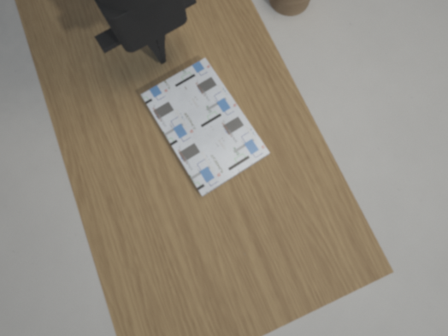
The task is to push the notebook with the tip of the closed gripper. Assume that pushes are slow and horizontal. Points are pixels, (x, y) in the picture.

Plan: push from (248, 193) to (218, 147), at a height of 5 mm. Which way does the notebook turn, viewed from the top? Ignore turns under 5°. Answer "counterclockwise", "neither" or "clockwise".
neither
